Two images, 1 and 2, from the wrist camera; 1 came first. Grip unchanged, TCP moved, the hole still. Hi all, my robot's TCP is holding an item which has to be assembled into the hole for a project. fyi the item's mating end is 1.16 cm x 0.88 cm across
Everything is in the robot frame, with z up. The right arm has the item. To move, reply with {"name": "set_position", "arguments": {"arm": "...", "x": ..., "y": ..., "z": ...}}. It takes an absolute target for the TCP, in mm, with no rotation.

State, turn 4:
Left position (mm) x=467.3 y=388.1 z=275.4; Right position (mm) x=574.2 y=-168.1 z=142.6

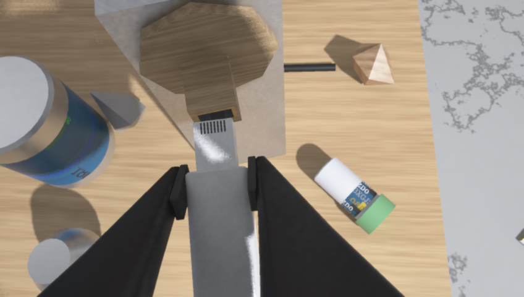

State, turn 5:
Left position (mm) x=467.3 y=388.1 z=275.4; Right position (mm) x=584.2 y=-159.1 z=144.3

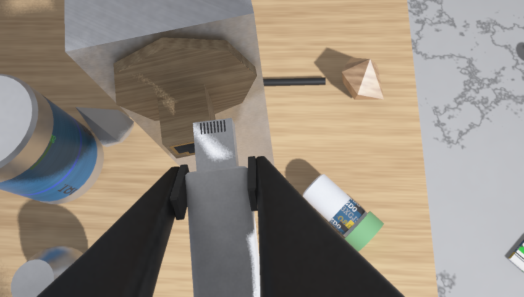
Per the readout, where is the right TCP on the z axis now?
144.3 mm
